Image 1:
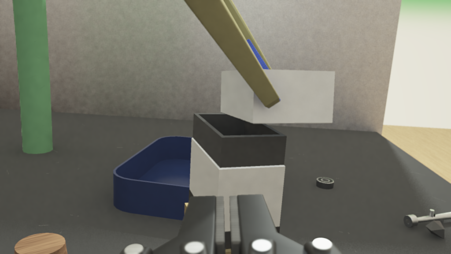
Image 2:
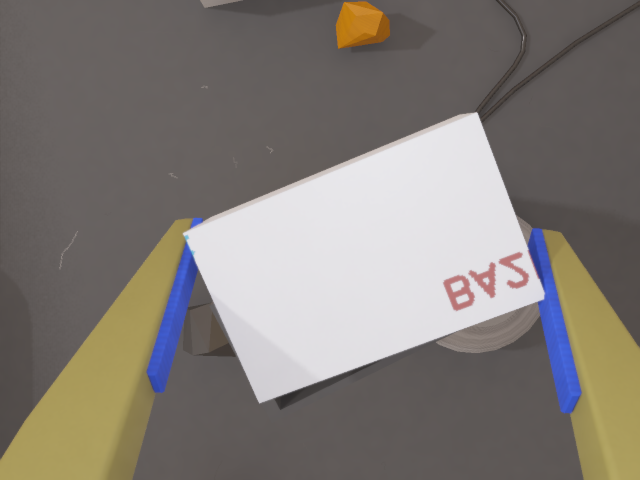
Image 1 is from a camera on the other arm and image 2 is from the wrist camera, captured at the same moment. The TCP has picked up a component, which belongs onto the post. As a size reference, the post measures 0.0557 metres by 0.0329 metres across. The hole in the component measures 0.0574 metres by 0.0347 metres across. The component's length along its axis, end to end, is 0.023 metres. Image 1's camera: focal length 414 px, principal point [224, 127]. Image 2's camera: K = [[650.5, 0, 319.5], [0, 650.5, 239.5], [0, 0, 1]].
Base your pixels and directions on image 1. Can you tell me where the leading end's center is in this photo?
[270, 117]
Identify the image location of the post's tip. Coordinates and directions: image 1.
[235, 123]
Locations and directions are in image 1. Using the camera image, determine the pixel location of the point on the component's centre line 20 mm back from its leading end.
[271, 78]
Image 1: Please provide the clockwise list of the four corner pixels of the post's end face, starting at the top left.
[193, 113], [246, 112], [286, 136], [221, 137]
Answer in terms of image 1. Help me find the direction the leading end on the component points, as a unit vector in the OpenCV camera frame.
[-0.02, 0.99, 0.11]
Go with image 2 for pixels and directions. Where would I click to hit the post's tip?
[343, 314]
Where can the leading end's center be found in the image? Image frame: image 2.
[363, 243]
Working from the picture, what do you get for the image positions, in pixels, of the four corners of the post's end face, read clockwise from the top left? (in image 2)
[209, 305], [417, 201], [475, 322], [271, 423]
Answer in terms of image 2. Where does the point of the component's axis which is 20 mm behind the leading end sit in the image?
[362, 261]
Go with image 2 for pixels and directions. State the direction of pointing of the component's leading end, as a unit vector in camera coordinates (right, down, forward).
[0.07, -0.17, 0.98]
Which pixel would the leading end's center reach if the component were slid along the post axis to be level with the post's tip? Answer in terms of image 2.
[360, 240]
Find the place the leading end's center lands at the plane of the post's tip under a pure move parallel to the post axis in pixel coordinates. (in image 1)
[269, 128]
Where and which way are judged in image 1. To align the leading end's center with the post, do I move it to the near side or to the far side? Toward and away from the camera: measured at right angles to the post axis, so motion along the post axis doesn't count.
Far side
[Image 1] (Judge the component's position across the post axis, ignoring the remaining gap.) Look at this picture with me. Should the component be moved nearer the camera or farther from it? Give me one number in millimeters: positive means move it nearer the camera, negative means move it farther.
-5.4 mm
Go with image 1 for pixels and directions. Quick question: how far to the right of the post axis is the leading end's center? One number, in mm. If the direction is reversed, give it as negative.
17.5
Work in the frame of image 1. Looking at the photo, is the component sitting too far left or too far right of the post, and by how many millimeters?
Too far right, 17.5 mm
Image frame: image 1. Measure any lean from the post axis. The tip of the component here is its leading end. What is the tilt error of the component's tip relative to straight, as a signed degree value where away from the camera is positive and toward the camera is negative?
-6°
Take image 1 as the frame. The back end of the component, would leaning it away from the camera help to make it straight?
No
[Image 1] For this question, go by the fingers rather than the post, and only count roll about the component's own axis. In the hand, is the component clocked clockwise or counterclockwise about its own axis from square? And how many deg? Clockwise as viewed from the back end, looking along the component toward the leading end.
Counterclockwise, 24°
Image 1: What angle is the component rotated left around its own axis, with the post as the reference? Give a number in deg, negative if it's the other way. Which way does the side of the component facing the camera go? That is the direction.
4
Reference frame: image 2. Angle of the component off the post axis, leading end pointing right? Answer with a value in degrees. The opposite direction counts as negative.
6
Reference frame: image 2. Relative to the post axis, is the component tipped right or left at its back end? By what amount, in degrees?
Left, 6°
